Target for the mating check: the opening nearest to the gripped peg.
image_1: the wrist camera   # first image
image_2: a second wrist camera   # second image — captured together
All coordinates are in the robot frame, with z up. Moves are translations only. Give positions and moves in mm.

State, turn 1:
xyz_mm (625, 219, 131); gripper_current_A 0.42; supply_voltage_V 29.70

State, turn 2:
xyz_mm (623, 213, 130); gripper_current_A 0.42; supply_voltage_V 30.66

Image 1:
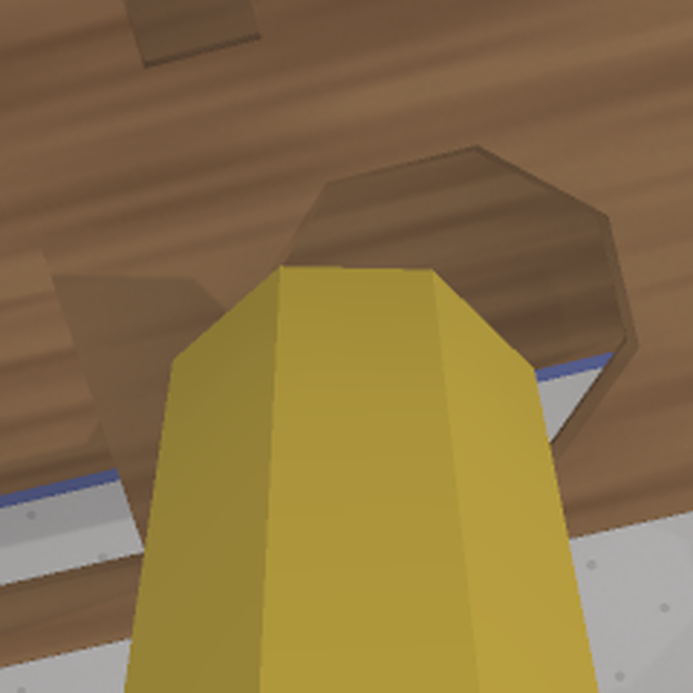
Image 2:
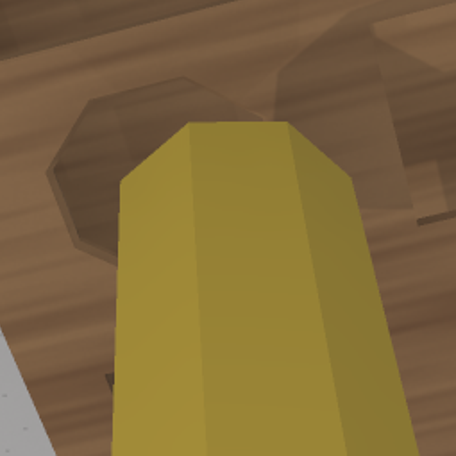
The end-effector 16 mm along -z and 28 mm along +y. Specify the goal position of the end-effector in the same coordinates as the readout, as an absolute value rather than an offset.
(623, 241, 114)
